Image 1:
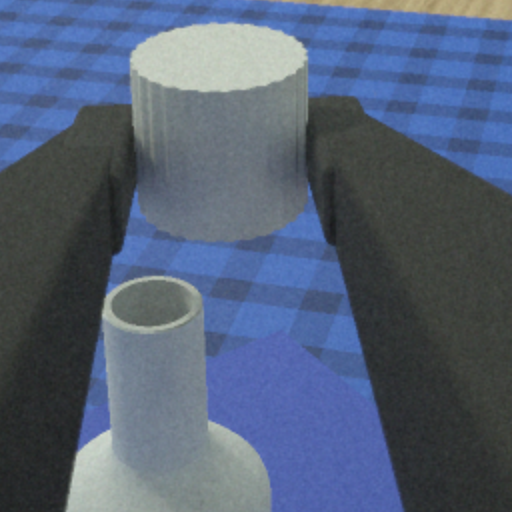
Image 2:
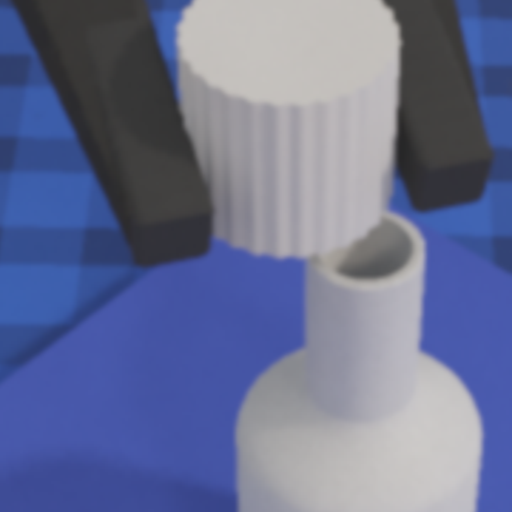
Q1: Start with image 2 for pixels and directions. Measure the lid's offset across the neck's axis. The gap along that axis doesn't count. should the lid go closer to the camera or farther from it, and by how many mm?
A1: farther from the camera, 5 mm

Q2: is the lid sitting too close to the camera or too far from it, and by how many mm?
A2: too close to the camera, 5 mm

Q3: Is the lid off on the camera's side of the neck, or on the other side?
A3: the camera's side

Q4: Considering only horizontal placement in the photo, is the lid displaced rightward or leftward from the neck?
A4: It's displaced leftward.

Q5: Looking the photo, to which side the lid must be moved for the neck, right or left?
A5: Right
